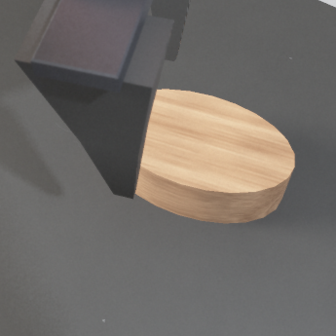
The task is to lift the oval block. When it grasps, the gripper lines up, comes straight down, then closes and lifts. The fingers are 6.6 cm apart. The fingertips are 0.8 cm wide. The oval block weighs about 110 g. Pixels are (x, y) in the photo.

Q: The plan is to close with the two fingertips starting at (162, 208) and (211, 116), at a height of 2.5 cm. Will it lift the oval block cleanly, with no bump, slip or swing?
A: No.
